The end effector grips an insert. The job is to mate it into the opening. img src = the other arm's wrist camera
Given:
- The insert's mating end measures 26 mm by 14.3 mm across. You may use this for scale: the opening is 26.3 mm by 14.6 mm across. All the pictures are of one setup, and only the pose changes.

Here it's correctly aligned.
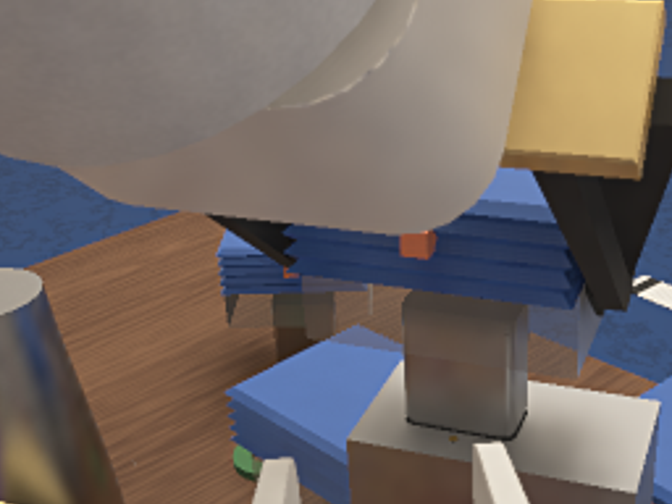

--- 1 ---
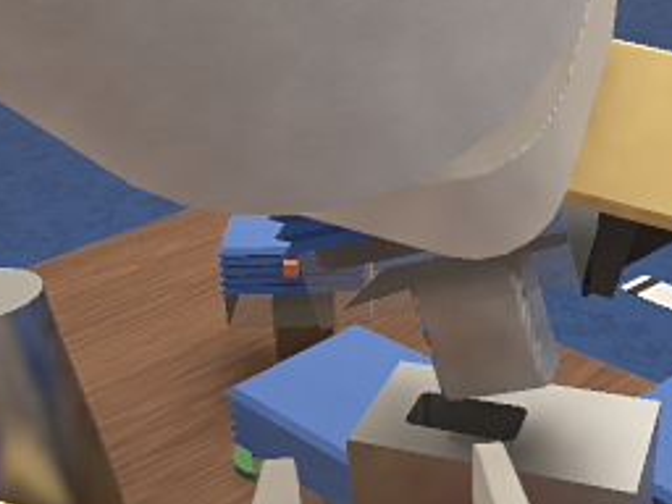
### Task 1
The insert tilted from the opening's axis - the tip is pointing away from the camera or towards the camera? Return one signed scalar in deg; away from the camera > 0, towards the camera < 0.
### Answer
-10.7

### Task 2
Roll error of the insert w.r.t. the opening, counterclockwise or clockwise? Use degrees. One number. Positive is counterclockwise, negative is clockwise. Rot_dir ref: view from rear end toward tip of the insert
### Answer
2.1

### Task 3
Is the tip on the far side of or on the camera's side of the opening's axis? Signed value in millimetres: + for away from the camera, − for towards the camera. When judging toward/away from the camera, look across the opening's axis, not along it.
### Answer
1.8
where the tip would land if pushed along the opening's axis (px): (502, 411)

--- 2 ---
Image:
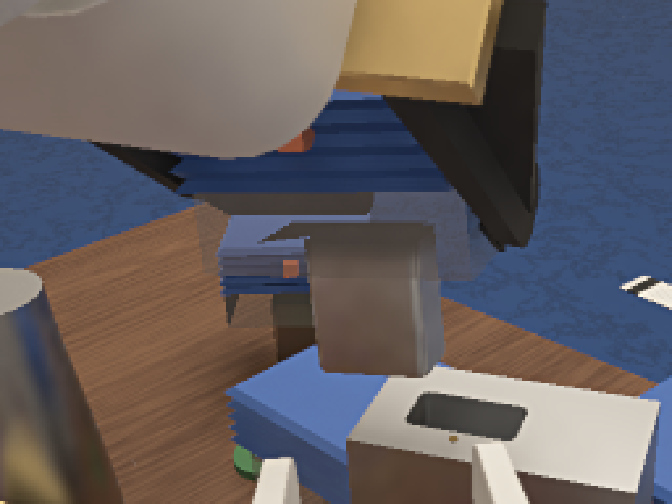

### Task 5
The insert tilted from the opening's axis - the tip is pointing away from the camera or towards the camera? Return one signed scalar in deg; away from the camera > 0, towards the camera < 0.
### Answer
-8.9

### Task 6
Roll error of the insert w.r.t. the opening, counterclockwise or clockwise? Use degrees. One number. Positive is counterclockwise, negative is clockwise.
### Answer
0.0

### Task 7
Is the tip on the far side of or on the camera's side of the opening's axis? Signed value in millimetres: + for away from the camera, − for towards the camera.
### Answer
-4.0
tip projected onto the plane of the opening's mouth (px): (385, 427)

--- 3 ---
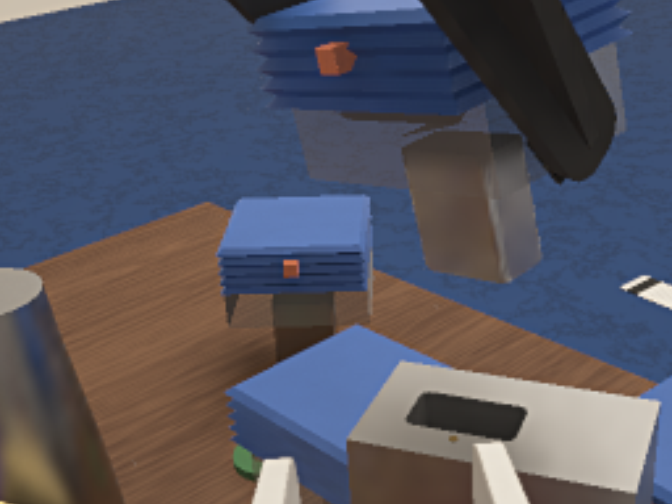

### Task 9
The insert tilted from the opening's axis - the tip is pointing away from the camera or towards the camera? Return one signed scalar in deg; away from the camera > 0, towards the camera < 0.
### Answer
-3.3

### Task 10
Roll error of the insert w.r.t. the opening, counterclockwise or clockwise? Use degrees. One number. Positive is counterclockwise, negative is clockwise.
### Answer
-24.8

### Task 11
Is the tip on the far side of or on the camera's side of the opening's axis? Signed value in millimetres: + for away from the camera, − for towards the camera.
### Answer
14.2
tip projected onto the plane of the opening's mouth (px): (483, 382)

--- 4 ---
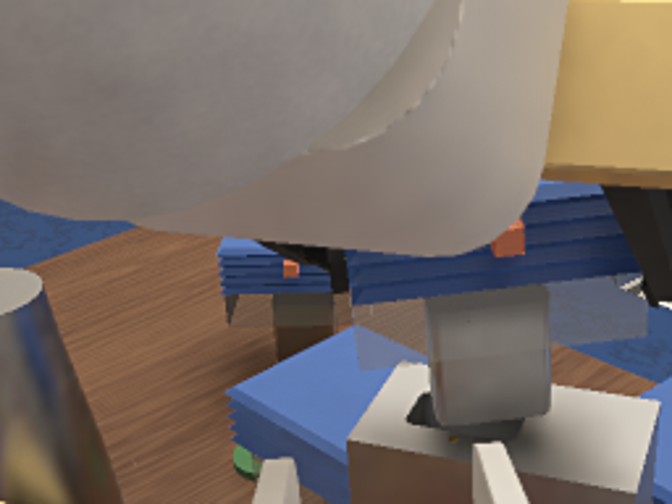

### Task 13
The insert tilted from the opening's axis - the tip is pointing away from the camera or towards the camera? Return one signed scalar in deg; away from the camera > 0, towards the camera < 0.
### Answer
2.4

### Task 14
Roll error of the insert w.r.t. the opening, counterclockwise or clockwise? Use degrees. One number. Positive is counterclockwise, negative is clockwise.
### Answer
25.9

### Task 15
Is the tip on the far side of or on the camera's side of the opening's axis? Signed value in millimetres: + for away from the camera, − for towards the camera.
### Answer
-1.5
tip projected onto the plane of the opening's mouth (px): (490, 419)

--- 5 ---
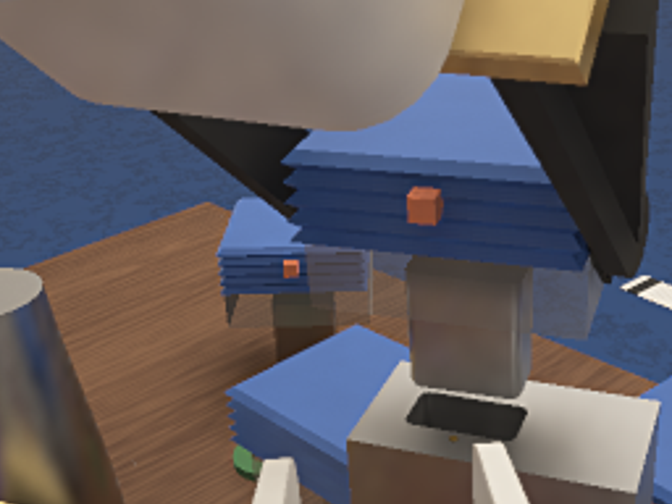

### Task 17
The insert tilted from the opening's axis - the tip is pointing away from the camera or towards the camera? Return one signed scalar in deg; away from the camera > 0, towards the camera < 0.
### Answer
2.5

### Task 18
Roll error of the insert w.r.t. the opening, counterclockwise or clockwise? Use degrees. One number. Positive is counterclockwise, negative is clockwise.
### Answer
1.9

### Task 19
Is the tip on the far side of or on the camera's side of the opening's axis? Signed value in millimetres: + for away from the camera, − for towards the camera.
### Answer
3.7
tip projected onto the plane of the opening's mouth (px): (472, 406)
